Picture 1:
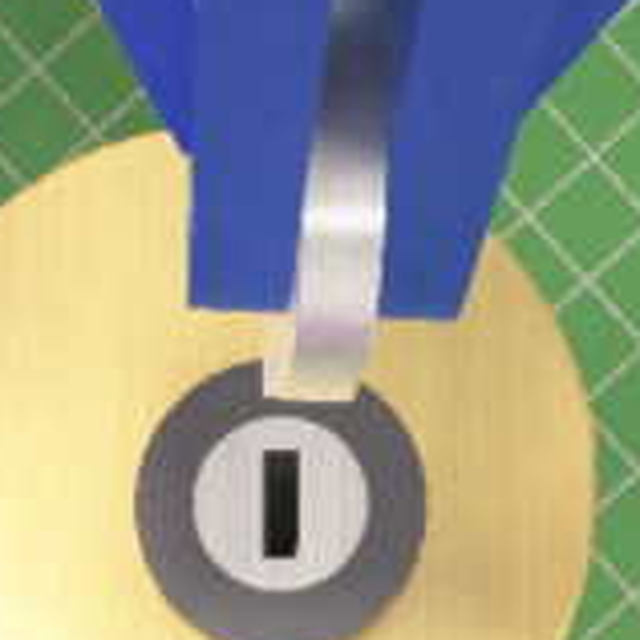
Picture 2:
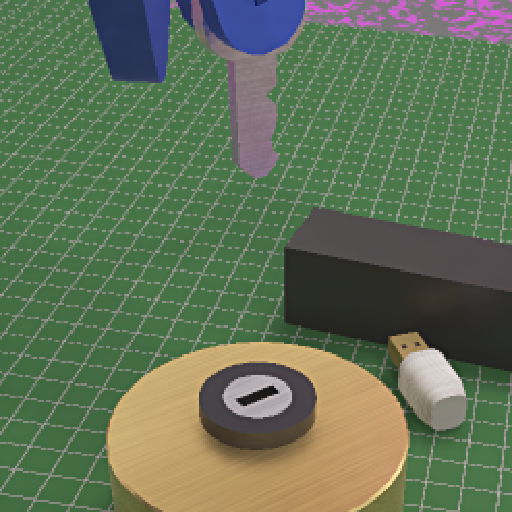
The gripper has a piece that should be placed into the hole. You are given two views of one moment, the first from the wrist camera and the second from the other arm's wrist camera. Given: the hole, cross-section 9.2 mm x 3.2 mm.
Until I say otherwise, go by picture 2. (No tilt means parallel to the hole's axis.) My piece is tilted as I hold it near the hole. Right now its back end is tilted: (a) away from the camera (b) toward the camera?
a
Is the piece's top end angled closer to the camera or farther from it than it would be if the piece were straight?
It's angled farther from the camera.
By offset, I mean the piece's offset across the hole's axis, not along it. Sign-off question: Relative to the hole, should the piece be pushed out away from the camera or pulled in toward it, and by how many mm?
In toward the camera, 2 mm
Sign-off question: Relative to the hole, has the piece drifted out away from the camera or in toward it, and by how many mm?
Out away from the camera, 2 mm
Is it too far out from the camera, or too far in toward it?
Too far out from the camera, 2 mm.
